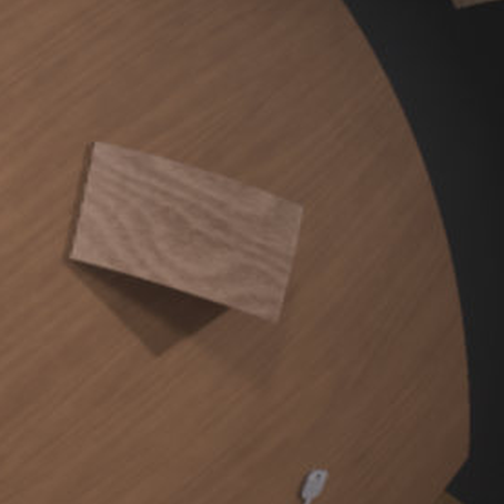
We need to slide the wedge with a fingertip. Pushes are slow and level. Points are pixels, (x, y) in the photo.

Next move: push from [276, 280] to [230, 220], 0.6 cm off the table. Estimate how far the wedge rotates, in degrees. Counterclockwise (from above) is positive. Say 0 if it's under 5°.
13
